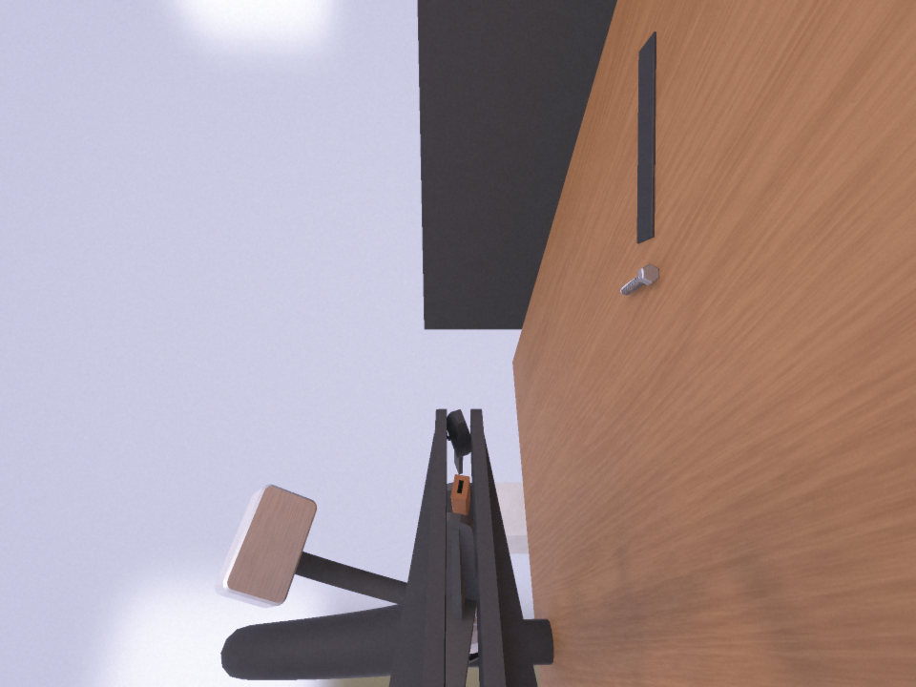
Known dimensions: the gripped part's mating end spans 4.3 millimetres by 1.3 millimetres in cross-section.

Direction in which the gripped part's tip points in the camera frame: [-0.01, 0.58, 0.82]
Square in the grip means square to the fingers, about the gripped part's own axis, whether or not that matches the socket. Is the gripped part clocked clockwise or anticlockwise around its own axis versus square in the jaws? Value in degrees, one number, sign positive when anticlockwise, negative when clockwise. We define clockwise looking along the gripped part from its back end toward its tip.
+18
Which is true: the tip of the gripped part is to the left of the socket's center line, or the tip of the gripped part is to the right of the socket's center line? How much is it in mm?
0.2 mm left
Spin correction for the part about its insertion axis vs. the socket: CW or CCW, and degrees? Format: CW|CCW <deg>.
CW 29
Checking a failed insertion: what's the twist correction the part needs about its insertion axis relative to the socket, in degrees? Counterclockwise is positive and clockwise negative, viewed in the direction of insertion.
-29°
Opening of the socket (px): [460, 486]
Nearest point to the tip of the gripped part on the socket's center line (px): [459, 474]
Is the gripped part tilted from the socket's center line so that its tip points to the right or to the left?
Left
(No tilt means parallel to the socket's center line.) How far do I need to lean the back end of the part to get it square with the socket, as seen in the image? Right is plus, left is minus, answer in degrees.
-2°
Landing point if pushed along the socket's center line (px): [459, 482]
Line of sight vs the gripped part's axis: 22°
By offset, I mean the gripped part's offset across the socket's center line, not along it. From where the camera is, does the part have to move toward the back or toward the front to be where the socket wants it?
front
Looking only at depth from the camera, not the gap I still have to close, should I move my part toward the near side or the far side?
Toward the near side.
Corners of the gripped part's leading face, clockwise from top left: [455, 464], [458, 463], [461, 473], [458, 474]
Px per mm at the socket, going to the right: 2.9
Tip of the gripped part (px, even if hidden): [458, 469]
